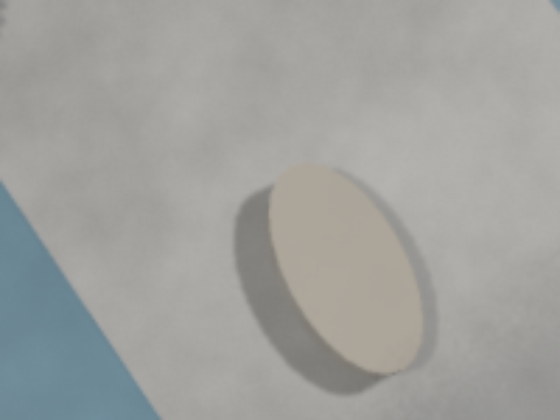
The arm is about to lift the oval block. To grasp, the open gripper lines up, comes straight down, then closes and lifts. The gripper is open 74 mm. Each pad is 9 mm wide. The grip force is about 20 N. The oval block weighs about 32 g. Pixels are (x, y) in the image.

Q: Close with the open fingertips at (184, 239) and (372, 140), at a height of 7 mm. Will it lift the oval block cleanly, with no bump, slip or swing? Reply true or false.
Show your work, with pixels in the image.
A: Way in: clear.
The fingers overlap it by 8 mm from their tips.
They meet a corner or a slope.
That's too steep for friction to hold.
Answer: false
